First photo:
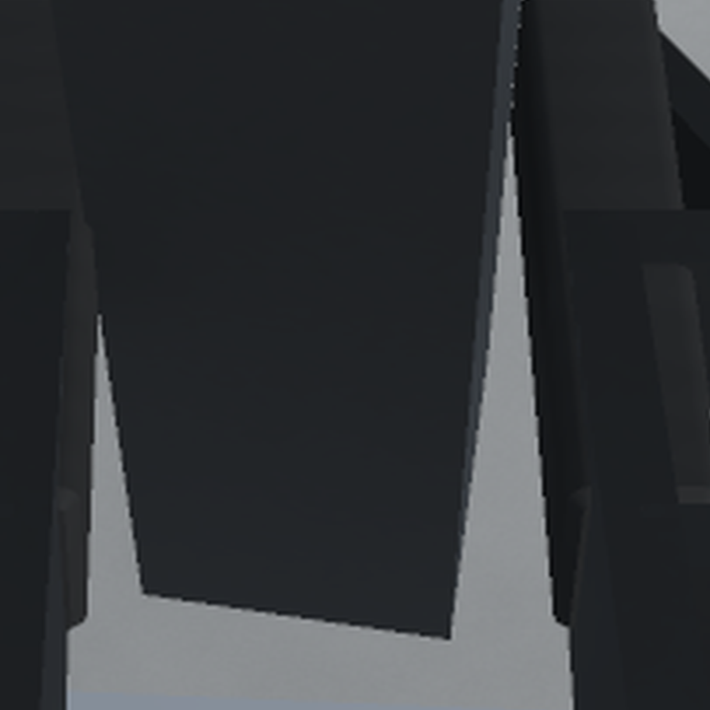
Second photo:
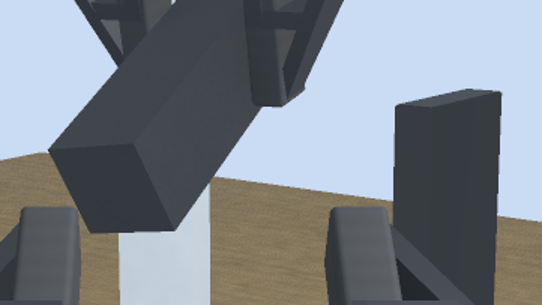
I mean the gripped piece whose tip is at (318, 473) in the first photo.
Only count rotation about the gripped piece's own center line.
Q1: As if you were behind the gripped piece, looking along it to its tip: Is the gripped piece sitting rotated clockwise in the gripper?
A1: Yes
